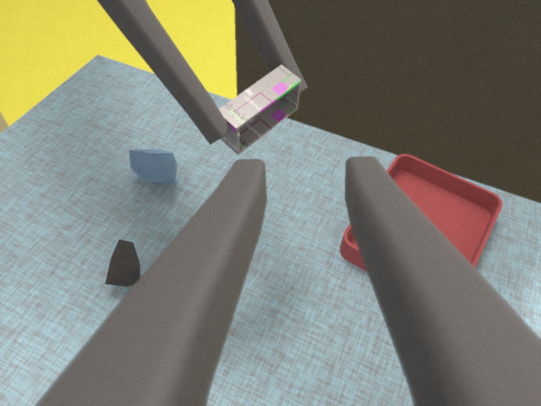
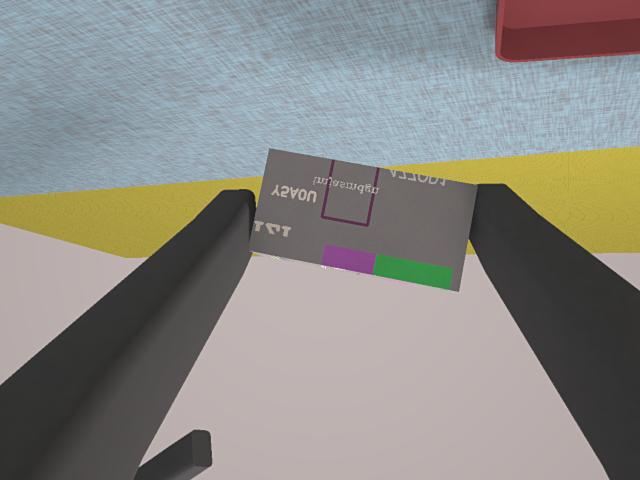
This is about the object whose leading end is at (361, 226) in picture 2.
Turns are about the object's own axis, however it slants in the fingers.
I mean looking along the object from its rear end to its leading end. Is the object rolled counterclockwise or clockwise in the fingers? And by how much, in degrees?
clockwise, 12 deg
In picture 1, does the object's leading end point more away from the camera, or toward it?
toward
